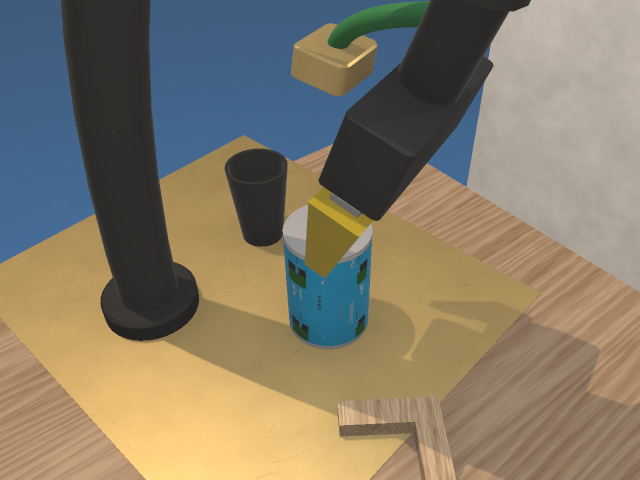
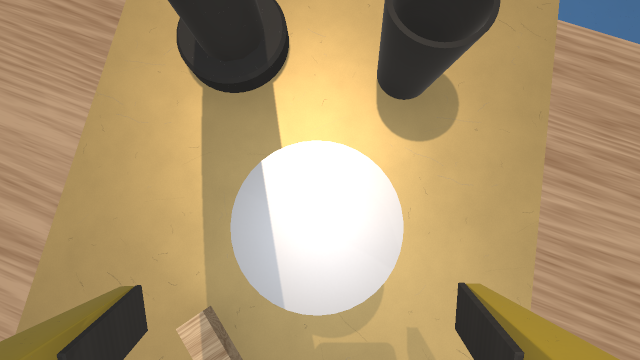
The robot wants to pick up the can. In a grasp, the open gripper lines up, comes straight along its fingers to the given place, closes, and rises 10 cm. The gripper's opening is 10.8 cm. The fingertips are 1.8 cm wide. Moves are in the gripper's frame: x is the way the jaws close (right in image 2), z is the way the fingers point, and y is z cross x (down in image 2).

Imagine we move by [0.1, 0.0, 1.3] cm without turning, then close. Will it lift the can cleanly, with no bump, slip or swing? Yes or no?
No
